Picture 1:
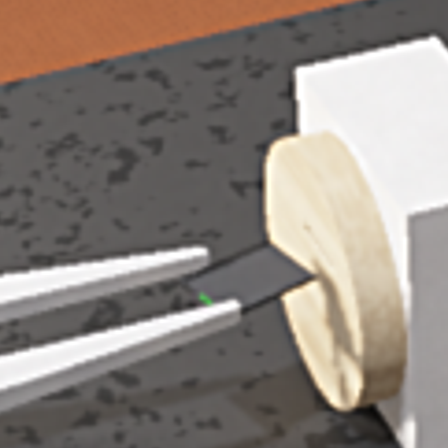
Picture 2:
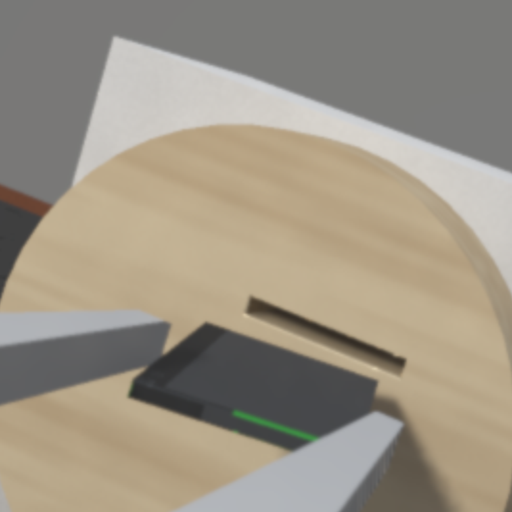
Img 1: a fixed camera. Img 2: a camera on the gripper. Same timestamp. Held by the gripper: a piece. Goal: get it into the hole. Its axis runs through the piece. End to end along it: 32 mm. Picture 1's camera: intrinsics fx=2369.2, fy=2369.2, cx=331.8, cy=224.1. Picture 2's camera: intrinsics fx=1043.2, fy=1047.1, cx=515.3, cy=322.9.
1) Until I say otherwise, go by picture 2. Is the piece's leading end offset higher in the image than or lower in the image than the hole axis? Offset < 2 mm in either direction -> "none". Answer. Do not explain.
none

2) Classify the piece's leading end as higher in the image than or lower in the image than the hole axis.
Lower

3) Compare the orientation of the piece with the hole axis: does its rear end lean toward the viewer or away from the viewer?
Toward

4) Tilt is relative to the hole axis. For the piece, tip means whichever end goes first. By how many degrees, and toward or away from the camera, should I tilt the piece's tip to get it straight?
13 degrees, toward the camera.

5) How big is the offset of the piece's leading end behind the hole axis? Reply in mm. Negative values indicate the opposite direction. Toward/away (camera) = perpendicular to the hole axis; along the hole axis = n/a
1.8

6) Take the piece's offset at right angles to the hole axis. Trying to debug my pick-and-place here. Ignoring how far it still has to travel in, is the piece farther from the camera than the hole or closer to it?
Farther

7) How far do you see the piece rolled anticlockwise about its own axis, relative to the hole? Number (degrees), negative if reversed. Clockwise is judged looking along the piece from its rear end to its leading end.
-1

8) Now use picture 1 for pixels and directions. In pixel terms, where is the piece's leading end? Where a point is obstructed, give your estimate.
[292, 259]

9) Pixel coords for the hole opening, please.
[319, 247]

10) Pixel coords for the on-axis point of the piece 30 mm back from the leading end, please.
[207, 297]

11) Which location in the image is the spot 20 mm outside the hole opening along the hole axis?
[254, 263]

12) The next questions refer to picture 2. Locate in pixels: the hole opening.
[324, 336]

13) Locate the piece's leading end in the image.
[291, 358]

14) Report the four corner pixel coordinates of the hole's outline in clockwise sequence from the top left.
[250, 296], [406, 359], [399, 378], [244, 314]

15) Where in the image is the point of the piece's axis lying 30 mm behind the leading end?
[246, 420]

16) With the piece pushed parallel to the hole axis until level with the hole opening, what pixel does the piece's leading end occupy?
[315, 350]

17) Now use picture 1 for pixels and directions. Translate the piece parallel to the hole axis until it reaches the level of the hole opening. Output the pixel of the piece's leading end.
[319, 252]

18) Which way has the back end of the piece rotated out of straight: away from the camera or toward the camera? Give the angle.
Toward the camera, 13°

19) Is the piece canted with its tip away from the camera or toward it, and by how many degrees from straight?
Tip away from the camera, 13°
